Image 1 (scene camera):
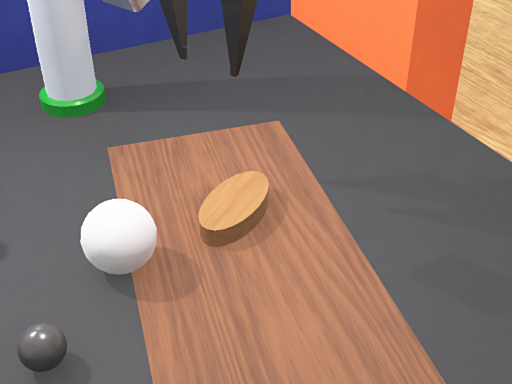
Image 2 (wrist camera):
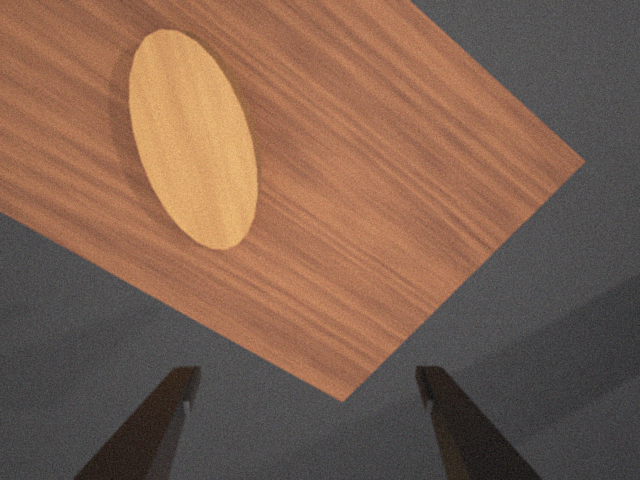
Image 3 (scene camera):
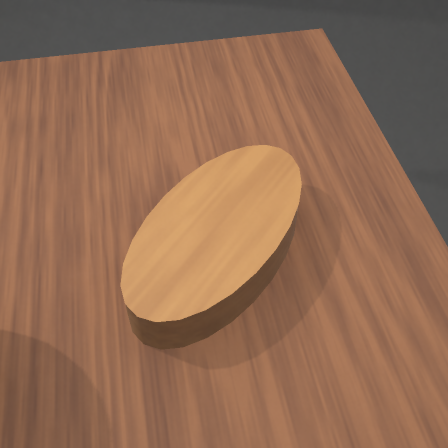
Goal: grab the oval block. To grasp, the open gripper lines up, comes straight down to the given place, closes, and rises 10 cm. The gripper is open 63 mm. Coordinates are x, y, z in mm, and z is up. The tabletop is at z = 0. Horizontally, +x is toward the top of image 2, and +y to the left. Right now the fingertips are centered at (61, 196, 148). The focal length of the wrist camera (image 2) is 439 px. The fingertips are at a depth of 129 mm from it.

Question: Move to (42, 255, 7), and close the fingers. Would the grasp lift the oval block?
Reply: No.

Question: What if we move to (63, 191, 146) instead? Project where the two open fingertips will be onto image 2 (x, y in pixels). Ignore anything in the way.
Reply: (221, 362) and (432, 361)

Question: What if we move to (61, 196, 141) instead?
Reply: (206, 355) and (410, 355)

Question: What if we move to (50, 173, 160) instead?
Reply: (281, 429) and (504, 428)

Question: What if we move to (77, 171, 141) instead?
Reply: (289, 310) and (502, 310)

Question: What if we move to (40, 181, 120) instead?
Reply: (265, 362) and (433, 362)
